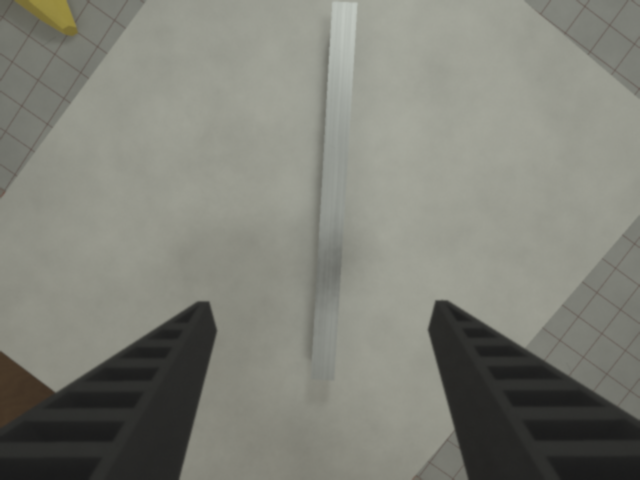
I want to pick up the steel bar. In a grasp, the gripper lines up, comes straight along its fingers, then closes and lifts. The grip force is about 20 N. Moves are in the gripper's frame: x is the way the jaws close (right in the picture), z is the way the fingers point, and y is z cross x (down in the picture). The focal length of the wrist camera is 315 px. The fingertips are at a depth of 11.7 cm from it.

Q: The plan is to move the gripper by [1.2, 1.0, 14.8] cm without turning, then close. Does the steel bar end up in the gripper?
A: Yes
